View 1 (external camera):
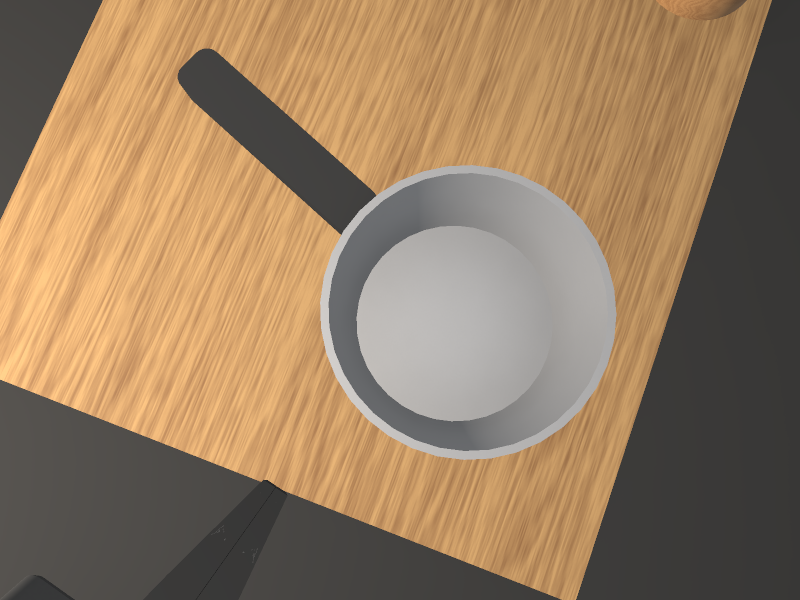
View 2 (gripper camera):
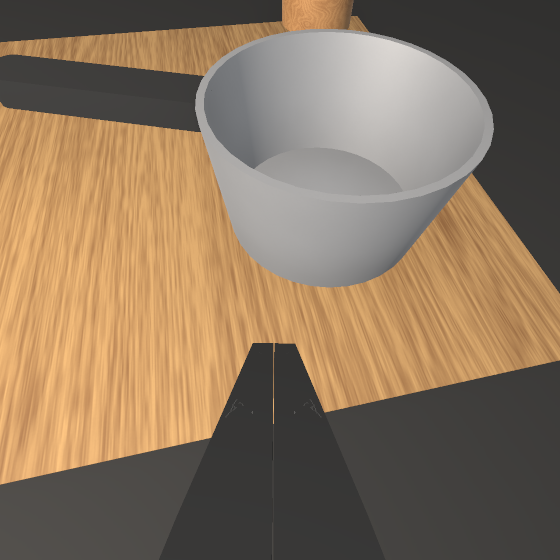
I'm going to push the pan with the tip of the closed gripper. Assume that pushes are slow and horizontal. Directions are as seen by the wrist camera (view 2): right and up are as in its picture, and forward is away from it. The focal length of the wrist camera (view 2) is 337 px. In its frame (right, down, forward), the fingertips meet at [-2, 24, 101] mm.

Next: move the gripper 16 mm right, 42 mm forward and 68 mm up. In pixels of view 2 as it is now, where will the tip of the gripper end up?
[312, 176]

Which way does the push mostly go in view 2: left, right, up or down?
up

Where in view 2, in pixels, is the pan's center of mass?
[316, 170]

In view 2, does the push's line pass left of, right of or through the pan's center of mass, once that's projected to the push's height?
Through it

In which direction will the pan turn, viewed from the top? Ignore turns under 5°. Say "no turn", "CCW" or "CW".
no turn

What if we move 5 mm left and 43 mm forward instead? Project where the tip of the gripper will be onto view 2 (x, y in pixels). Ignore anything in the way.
[264, 337]

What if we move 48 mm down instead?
[273, 521]

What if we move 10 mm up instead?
[273, 328]

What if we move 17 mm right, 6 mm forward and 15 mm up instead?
[327, 310]

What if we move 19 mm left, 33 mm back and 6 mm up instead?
[176, 370]

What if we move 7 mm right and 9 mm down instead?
[296, 392]
